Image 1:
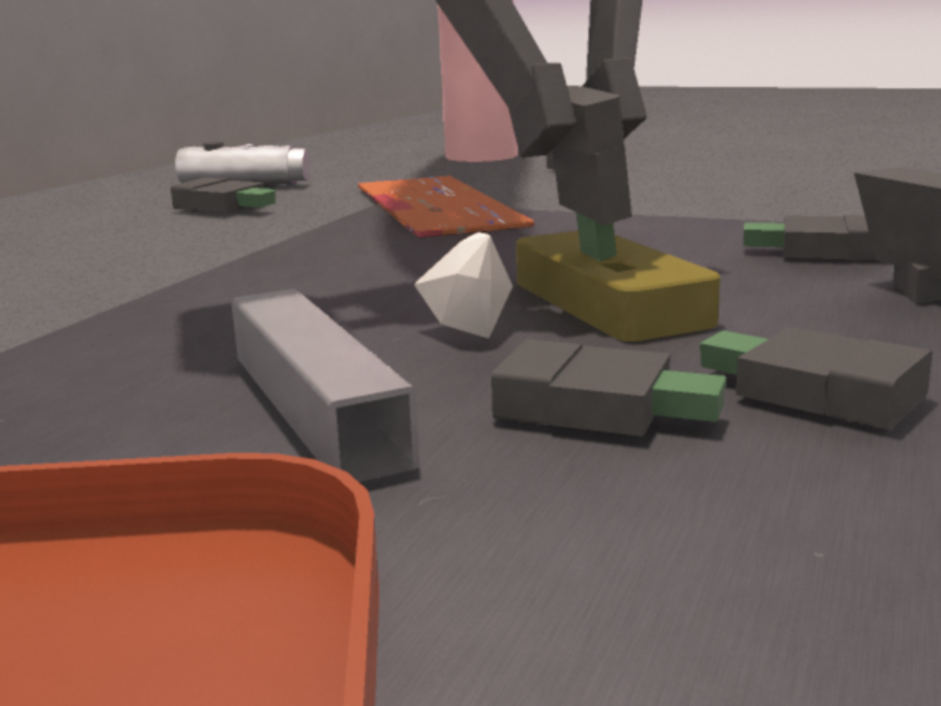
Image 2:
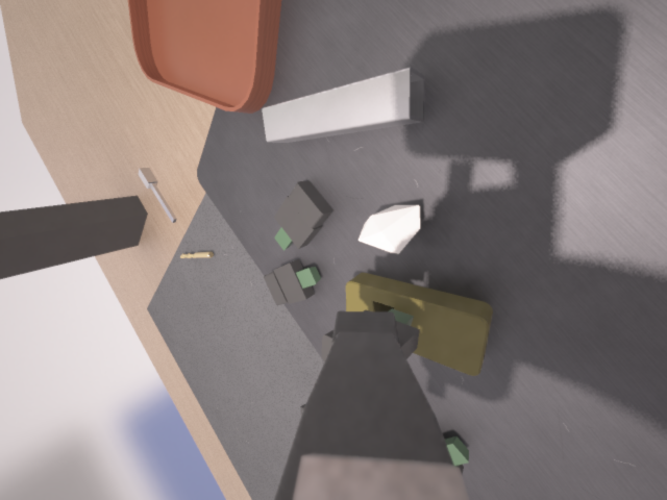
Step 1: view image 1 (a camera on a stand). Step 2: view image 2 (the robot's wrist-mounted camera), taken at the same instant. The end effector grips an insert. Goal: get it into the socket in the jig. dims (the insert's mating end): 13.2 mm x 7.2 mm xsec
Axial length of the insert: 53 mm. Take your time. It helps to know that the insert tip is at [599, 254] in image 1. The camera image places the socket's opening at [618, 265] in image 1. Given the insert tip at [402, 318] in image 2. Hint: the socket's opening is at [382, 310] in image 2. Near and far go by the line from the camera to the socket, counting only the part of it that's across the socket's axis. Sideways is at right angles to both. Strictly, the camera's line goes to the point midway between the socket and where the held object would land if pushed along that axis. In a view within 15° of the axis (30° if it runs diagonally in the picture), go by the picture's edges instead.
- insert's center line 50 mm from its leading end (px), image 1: [582, 106]
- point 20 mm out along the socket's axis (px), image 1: [618, 204]
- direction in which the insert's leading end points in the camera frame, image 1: [0.16, 0.89, 0.42]
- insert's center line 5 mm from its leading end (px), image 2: [398, 321]
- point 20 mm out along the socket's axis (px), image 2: [366, 327]
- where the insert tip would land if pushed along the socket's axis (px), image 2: [403, 317]
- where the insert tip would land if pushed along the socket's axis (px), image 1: [599, 257]
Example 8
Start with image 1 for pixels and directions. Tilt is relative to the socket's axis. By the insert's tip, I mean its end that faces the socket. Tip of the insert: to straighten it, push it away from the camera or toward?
Toward
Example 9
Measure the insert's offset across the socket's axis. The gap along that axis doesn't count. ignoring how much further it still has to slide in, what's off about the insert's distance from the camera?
it's too far
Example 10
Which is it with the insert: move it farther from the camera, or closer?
Move it closer to the camera, 11.2 mm.
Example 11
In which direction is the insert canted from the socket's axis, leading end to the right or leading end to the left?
right
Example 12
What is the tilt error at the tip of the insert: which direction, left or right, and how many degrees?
Right, 7°
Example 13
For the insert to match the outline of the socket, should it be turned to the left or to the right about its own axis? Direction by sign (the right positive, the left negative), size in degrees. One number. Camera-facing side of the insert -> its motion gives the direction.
0
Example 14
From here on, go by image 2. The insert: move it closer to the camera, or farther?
Farther
